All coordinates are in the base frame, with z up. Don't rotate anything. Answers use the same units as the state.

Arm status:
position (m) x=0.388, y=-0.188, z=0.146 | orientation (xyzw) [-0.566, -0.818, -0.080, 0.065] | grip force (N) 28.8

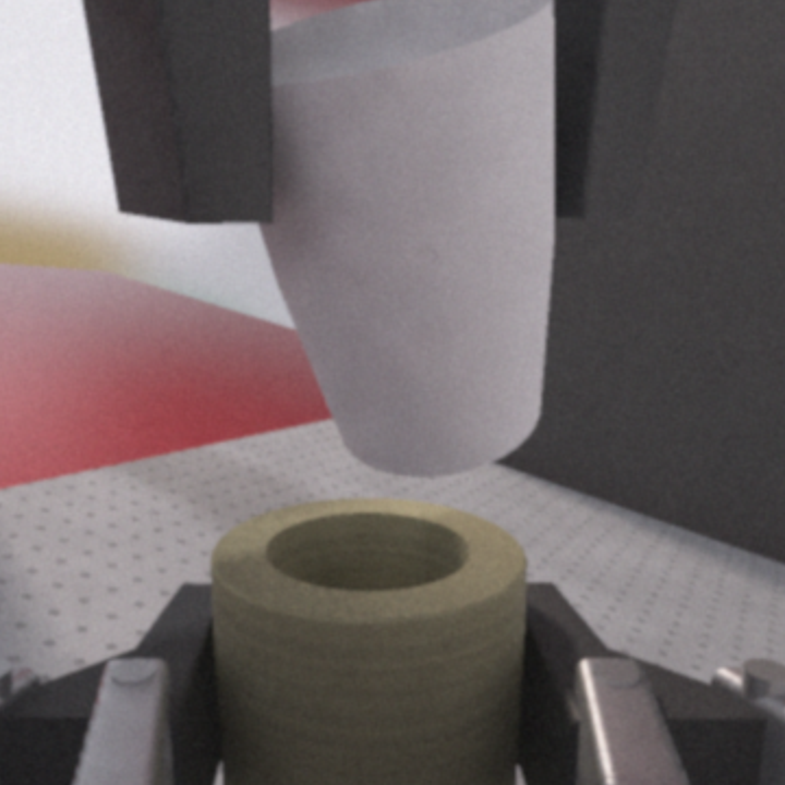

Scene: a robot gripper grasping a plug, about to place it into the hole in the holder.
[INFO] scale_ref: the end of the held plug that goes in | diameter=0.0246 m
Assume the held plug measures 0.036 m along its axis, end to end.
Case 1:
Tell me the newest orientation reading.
[-0.566, -0.818, -0.080, 0.065]
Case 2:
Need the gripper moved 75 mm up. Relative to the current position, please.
x=0.000, y=0.000, z=0.075
